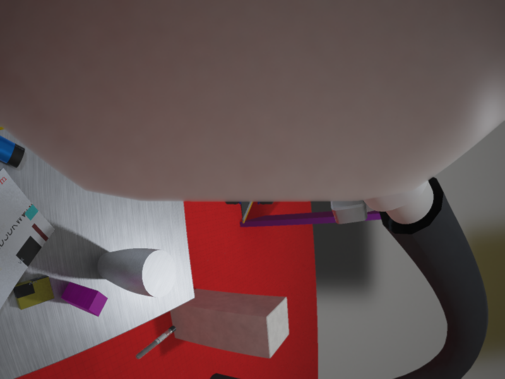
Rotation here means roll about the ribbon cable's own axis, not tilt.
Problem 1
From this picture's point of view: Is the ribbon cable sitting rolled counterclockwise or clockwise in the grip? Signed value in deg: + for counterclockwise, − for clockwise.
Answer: -22

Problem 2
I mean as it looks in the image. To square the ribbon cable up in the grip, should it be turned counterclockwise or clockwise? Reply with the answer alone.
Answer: Counterclockwise

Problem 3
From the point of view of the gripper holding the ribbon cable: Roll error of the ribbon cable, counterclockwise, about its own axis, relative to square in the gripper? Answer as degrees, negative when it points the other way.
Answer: -22

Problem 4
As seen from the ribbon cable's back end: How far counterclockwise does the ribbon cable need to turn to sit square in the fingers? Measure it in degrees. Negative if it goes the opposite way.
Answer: 22
